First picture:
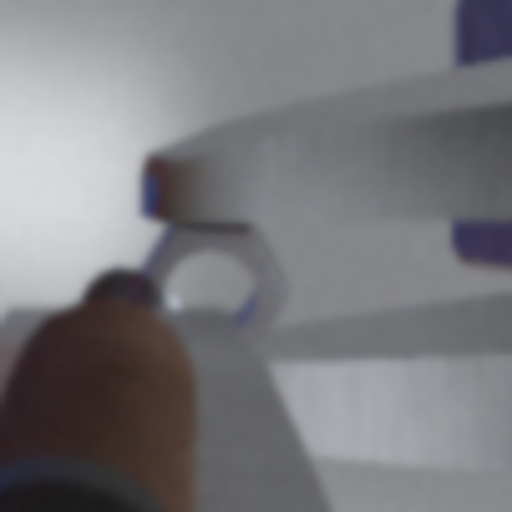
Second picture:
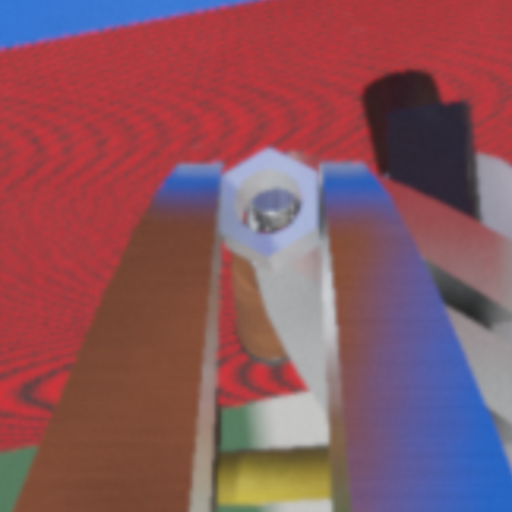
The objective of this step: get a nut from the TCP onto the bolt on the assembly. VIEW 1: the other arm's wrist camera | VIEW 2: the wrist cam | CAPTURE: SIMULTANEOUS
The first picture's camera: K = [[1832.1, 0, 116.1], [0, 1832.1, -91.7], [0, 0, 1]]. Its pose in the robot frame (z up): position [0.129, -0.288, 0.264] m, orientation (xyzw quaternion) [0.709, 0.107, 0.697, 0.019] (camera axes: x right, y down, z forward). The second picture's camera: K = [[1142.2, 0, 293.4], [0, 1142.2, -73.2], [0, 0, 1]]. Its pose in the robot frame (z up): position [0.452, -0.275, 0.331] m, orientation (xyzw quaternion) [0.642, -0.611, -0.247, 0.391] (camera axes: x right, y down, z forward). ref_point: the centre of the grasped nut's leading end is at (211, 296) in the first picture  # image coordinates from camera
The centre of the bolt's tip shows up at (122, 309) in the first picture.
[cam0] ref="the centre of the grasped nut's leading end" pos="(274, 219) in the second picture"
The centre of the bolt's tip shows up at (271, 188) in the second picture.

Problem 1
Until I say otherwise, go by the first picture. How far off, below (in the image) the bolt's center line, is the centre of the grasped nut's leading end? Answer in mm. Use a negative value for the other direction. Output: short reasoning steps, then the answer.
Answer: Leading end at (211, 296), bolt at (122, 309)
Gap along the axis ≈ 9.2 mm
Pushed straight on, it lands at (211, 317)
Its miss has a component of 6.9 px down in the image
Scale that way ≈ 11.15 px/mm
Offset = 6.9 / 11.15 = 0.6 mm
So: 0.6
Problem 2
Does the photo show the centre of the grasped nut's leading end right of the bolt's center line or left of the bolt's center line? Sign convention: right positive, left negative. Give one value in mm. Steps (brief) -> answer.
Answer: Leading end at (211, 296), bolt at (122, 309)
Gap along the axis ≈ 9.2 mm
Pushed straight on, it lands at (211, 317)
Its miss has a component of 89.1 px right
Scale that way ≈ 11.13 px/mm
Offset = 89.1 / 11.13 = 8.0 mm
So: 8.0
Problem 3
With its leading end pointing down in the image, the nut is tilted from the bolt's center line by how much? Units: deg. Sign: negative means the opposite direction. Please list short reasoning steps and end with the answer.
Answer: Leading end at (211, 296)
10 mm back along its center line: (211, 264)
If it were straight, that would be at (210, 276)
The difference has a component of 12.5 px up in the image
At about 10.0 px/mm, that's 12.5 / 10.0 = 1.2 mm
Its tail end leans asin(1.2 / 10) = 7° that way, so its leading end points down in the image
So: 7
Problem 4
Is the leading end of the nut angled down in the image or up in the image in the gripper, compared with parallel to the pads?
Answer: down
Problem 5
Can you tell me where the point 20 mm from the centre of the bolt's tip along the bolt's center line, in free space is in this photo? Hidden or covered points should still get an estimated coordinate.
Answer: (131, 268)
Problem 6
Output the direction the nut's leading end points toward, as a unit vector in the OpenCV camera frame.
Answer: [-0.05, 0.11, -0.99]
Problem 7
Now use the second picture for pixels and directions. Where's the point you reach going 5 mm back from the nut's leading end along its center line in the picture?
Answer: (270, 206)
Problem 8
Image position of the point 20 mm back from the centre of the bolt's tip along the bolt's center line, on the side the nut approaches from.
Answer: (271, 130)
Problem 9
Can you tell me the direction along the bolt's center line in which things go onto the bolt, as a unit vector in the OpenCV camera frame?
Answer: [-0.02, 0.56, 0.83]
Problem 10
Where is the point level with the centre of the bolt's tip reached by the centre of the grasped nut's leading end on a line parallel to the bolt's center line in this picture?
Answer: (274, 242)
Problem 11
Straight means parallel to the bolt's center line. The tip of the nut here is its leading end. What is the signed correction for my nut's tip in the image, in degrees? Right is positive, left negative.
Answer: -7°
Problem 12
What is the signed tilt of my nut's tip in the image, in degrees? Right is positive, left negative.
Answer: 7°
